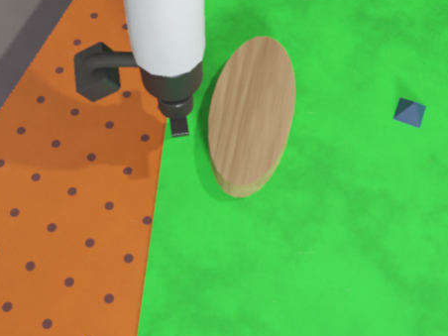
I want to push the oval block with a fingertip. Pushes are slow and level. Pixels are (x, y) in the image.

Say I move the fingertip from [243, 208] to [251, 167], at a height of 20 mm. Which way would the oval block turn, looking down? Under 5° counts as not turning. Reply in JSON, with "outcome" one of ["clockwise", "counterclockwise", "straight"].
{"outcome": "straight"}
